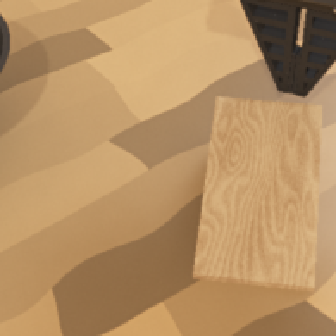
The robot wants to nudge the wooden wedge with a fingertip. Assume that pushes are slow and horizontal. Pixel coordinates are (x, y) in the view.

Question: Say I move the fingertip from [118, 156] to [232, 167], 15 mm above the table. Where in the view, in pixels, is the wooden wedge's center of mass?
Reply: [262, 176]

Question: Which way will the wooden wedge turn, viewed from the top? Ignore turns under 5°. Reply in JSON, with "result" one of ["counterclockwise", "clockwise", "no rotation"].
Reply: {"result": "no rotation"}
